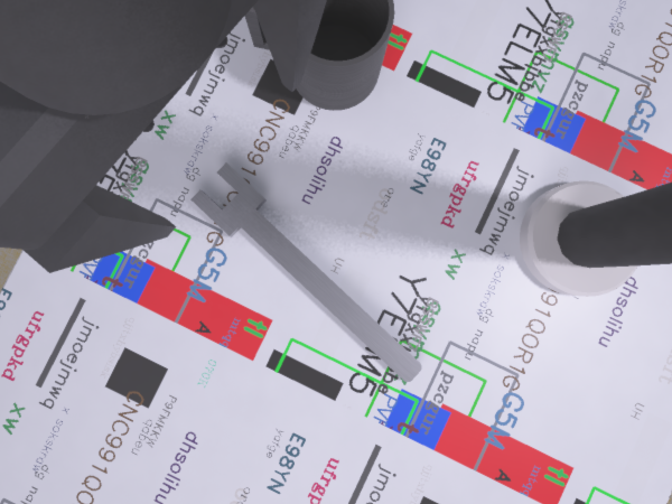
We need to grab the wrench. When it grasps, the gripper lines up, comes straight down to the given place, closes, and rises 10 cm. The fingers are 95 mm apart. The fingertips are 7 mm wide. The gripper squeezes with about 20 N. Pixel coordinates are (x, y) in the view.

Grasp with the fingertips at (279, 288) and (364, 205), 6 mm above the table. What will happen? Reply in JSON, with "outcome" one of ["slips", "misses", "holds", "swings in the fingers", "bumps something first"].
{"outcome": "holds"}
